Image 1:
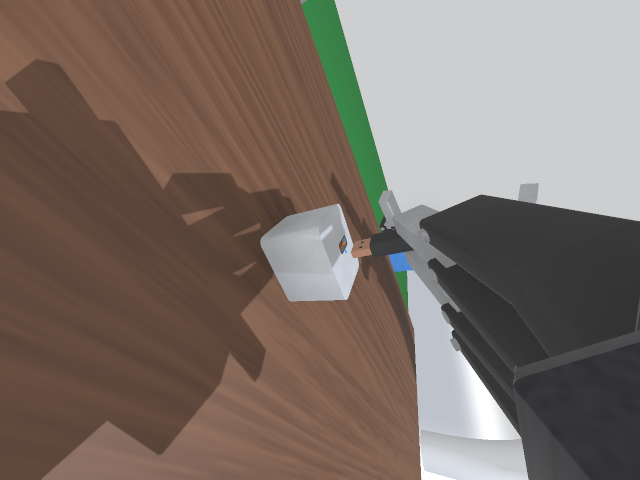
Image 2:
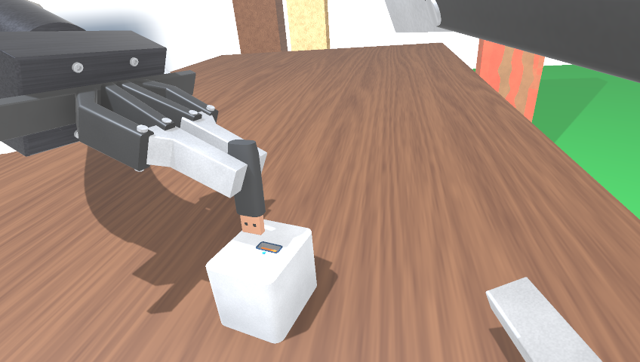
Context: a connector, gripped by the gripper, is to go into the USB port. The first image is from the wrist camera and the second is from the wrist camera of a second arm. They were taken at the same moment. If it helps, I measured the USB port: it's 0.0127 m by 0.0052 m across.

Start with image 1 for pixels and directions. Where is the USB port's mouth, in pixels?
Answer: (343, 244)
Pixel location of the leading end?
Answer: (353, 249)
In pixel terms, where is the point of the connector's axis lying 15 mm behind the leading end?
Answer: (378, 244)
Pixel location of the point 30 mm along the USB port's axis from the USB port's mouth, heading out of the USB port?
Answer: (390, 237)
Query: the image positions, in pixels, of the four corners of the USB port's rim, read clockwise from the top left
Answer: (344, 236), (346, 243), (341, 252), (339, 245)
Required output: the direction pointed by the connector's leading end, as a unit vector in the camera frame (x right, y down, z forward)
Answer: [-0.85, 0.21, 0.49]
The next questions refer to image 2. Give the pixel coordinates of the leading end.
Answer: (253, 231)
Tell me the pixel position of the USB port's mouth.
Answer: (269, 247)
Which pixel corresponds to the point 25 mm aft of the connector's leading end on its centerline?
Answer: (248, 190)
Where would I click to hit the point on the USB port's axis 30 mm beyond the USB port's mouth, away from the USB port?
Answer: (261, 200)
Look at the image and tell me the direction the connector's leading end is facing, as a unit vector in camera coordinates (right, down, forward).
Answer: [0.04, 0.92, 0.38]
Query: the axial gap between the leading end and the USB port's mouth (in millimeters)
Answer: 9.0 mm
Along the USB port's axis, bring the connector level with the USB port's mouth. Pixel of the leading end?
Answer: (256, 244)
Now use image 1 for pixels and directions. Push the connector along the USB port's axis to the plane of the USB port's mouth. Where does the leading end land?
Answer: (340, 251)
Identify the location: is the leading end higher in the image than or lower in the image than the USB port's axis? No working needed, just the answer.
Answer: Lower
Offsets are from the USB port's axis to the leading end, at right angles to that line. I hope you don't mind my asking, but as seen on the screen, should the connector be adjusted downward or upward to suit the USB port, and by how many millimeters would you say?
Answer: Upward, 4.2 mm
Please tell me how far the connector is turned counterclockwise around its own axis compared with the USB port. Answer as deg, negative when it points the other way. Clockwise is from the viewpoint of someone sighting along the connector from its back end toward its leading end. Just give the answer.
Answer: 3
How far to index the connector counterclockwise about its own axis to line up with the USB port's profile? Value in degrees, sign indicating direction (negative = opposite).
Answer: -3
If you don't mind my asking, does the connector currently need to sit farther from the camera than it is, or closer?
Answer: farther
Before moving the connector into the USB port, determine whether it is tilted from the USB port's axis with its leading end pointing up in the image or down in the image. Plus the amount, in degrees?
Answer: Down, 4°
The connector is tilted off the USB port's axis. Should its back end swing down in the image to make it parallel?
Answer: Yes
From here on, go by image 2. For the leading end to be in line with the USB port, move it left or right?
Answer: Right
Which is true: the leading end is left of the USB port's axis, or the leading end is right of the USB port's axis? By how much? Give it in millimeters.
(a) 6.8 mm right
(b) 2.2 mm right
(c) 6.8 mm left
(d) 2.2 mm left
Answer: c
